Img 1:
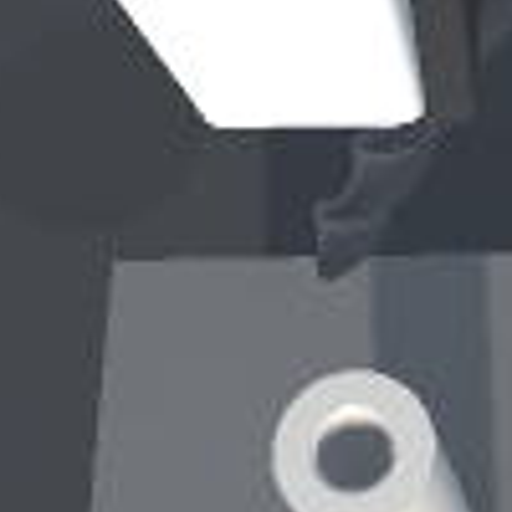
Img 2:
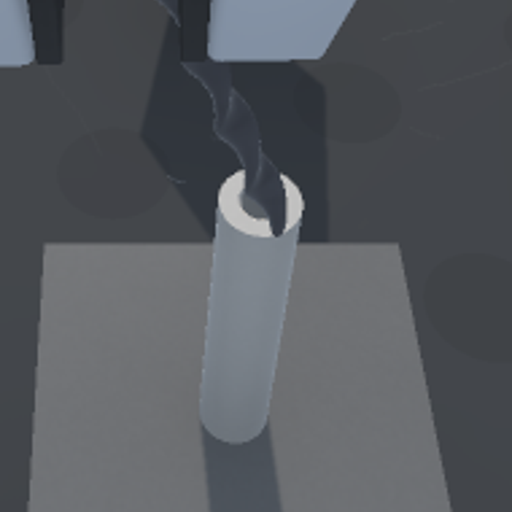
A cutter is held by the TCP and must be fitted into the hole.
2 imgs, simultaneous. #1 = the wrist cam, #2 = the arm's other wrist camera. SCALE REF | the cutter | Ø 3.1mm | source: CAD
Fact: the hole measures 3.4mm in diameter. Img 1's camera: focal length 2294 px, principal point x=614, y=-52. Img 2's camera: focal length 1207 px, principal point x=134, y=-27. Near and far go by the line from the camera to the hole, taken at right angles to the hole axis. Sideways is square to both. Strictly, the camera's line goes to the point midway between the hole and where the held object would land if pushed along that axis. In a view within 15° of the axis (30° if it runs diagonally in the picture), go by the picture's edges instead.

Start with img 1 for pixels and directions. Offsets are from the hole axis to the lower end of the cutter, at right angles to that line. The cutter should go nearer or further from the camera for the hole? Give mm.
Nearer, 6.3 mm.
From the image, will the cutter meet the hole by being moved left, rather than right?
Yes
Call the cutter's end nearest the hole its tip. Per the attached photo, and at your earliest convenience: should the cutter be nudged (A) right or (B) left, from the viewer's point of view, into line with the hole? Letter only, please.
B
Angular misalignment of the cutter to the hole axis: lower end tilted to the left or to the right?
Left
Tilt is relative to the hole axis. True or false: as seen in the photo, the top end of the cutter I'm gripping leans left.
False
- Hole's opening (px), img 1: x=353, y=450
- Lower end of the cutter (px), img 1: x=332, y=248
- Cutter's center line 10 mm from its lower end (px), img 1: x=382, y=164
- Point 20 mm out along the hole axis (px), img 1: x=278, y=320
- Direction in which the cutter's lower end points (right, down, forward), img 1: [-0.30, 0.44, 0.84]
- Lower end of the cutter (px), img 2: x=278, y=220
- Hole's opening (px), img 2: x=260, y=201
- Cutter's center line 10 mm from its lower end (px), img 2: x=243, y=144
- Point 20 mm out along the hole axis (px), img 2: x=282, y=38
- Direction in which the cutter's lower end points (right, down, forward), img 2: [0.33, 0.68, 0.66]
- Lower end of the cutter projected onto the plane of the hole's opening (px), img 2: x=270, y=271
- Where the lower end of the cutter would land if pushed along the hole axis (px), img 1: x=354, y=297
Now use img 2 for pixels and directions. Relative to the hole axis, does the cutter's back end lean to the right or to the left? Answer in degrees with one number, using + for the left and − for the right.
19
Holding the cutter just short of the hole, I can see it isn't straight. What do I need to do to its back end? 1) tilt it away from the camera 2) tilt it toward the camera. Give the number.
1
